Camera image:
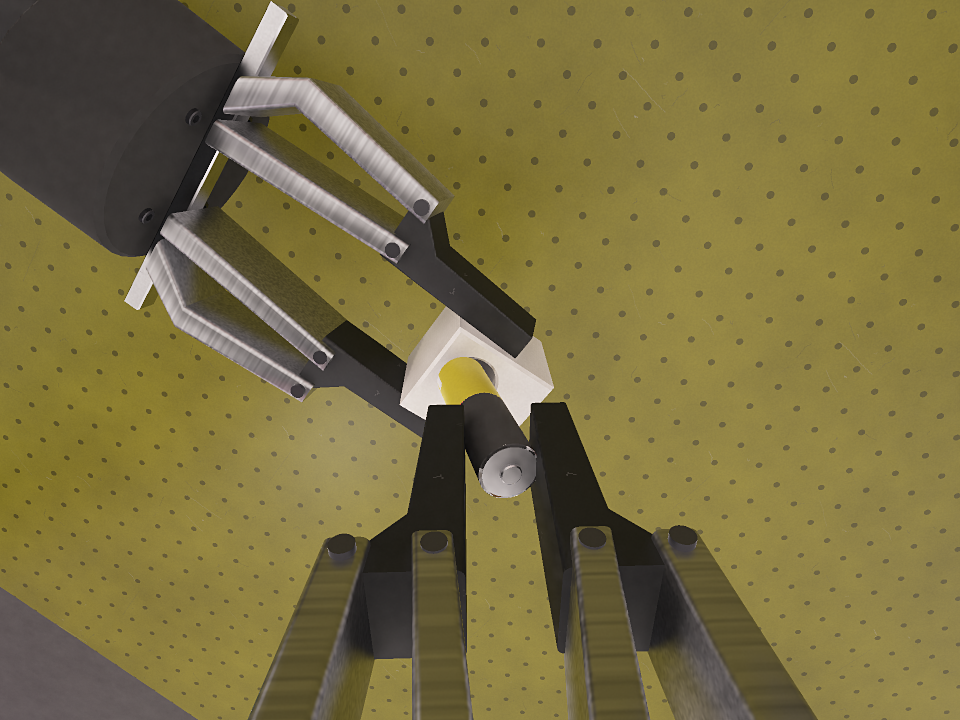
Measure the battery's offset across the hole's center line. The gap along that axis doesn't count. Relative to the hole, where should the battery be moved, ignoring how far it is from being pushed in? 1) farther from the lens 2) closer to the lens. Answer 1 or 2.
1
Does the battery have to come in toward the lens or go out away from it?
out
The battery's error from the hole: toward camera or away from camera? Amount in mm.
Toward camera, 2.3 mm.
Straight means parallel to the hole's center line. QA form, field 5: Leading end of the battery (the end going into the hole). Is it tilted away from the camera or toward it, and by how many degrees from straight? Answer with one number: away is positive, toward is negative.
3°
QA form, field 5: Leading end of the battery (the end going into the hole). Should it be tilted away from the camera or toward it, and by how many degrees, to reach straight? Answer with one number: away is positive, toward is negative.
-3°
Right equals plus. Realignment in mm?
3.1 mm
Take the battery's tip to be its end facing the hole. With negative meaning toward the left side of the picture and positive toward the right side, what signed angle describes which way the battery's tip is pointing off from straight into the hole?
-13°
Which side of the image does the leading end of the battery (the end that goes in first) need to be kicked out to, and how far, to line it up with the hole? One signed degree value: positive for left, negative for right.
-13°
